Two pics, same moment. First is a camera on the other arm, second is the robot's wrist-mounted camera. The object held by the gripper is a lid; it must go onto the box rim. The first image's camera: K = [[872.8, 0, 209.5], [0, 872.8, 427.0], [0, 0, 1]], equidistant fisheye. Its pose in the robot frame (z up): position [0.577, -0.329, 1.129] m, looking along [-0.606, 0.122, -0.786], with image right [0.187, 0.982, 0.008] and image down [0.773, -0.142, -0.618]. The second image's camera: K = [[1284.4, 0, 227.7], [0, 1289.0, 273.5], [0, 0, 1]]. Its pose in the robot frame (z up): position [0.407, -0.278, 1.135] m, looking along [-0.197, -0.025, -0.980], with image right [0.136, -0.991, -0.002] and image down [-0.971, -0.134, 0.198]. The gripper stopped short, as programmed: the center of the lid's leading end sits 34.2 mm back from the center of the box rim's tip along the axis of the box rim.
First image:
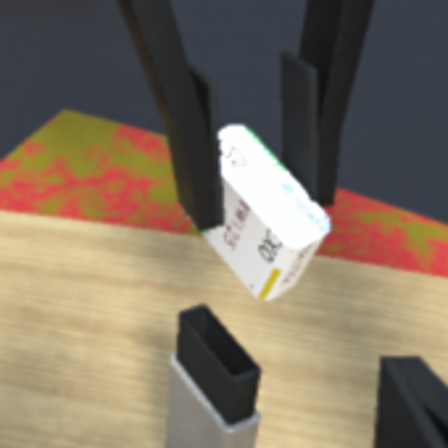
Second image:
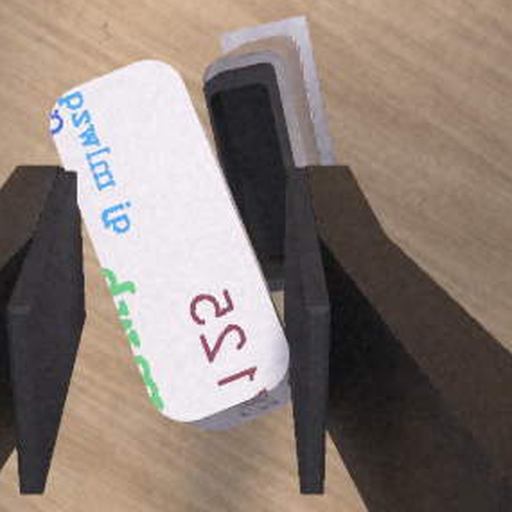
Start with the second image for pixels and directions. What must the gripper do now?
Swing the lid's rear end 21.3 degrees toward the bottom of the picture, pivoting on its leading end. Twist it 10.7 degrees clockwise, as seen from its rear end. Move the lid 7 mm to the right and 8 mm toward the top of the picture. Then guide it straight on.
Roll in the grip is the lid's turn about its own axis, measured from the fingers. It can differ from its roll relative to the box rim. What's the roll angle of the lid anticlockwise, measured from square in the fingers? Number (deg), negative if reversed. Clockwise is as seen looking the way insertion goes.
21.3
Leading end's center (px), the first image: [239, 241]
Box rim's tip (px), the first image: [219, 340]
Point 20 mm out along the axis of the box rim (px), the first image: [224, 295]
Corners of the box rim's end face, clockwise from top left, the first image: [176, 312], [204, 302], [264, 371], [234, 382]
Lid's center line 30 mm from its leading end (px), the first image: [264, 186]
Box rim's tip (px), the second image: [258, 184]
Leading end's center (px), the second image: [199, 276]
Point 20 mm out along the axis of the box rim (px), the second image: [251, 203]
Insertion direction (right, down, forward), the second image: [0.08, -0.21, 0.97]
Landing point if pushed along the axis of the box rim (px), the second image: [218, 232]
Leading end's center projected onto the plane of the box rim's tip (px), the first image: [229, 321]
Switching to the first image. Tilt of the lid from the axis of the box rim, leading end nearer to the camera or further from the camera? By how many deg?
Further, 19.0 degrees
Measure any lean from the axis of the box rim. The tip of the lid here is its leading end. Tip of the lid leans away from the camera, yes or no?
Yes
